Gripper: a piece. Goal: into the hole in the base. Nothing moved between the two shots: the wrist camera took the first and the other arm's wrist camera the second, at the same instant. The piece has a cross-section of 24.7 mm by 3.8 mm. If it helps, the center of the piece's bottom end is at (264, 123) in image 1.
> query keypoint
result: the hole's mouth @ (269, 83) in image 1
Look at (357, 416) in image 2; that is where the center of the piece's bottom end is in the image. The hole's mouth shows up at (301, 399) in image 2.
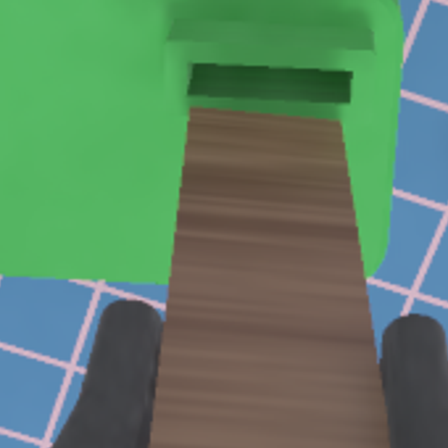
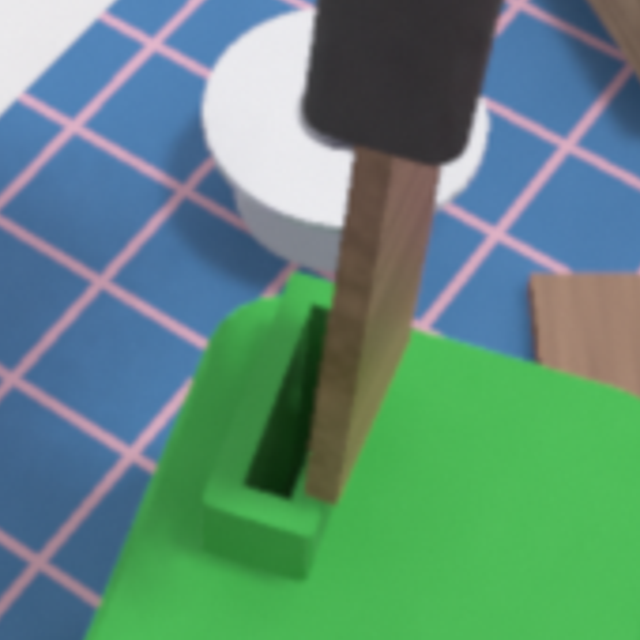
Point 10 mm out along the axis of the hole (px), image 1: (267, 107)
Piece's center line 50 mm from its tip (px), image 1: (267, 279)
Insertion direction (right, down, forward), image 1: [0.02, -0.32, 0.95]
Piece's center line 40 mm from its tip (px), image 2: (395, 191)
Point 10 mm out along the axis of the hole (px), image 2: (307, 351)
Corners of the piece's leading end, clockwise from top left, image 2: (378, 331), (409, 342), (336, 507), (303, 495)
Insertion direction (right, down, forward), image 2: [0.00, 0.59, 0.81]
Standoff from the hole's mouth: 0.7 mm
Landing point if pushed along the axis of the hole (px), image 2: (357, 419)
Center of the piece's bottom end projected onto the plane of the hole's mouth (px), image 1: (264, 122)
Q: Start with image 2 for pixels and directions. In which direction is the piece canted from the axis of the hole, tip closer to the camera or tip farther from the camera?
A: Closer
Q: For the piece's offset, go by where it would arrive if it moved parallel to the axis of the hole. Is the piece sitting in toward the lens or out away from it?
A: in
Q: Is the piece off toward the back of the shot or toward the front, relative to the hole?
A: Toward the front
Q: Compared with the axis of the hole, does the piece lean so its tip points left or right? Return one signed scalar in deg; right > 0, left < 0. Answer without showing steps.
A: 0
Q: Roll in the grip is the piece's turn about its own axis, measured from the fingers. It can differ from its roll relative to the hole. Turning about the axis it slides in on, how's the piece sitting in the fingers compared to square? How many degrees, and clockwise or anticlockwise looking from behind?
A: 4 degrees clockwise
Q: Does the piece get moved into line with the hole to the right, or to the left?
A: left
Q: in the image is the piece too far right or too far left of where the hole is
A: too far right
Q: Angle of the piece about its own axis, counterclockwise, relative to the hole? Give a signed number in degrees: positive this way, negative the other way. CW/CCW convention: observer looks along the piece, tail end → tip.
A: -4
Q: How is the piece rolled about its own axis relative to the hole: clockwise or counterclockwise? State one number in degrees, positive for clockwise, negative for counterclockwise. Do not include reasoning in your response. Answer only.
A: 4
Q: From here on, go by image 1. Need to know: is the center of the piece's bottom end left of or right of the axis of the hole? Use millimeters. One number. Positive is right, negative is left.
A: -0.3
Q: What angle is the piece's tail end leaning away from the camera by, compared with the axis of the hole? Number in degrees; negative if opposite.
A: 0
